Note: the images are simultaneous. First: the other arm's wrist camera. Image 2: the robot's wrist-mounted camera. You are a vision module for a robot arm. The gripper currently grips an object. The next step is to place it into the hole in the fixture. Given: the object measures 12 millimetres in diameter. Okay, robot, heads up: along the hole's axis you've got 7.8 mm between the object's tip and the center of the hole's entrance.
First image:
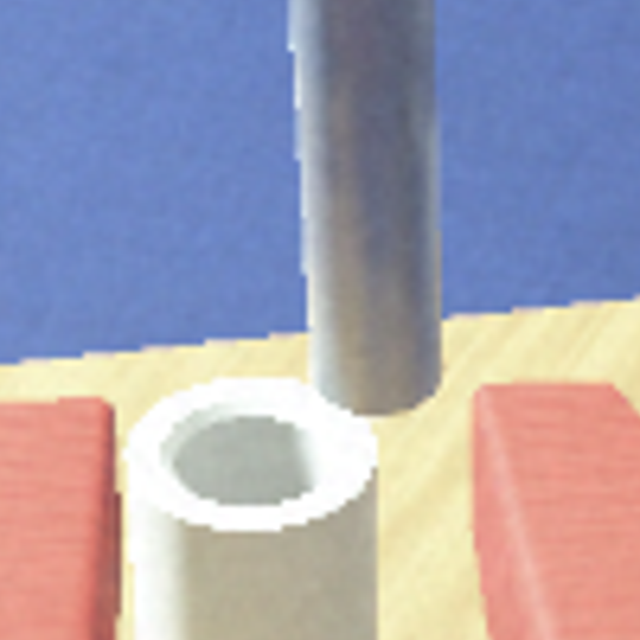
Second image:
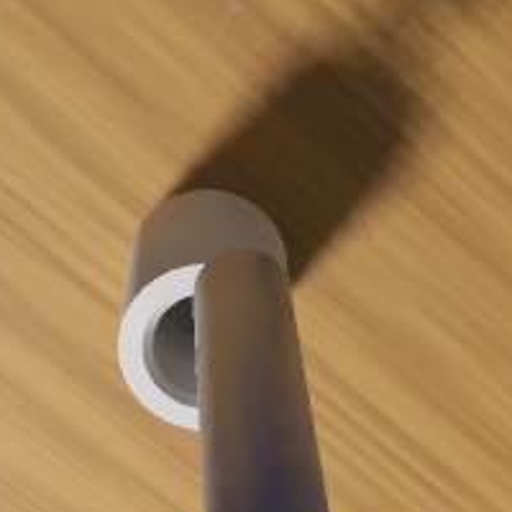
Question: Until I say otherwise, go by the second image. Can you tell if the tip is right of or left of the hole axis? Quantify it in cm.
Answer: 0.44 cm right

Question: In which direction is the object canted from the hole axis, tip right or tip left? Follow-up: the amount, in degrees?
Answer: 1° left

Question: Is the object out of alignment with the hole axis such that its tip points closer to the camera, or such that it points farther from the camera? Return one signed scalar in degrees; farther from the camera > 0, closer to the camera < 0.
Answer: -2

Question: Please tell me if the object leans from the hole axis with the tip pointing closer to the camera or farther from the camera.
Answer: closer

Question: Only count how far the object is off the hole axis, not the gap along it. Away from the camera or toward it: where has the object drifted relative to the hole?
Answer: Toward it

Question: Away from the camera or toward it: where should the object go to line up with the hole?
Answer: Away from it
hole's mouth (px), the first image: (251, 451)
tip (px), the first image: (378, 389)
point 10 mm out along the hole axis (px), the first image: (248, 363)
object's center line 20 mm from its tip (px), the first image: (370, 208)
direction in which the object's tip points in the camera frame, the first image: [0.06, 0.79, 0.61]
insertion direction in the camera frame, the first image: [0.02, 0.81, 0.58]
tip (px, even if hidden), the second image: (241, 289)
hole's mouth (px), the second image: (207, 349)
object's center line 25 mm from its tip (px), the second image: (250, 376)
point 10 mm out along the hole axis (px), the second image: (207, 379)
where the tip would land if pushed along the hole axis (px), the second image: (240, 268)
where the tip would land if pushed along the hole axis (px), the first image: (378, 457)

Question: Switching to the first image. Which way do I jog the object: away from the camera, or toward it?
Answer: away

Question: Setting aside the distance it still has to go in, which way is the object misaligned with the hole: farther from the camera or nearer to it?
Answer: Nearer
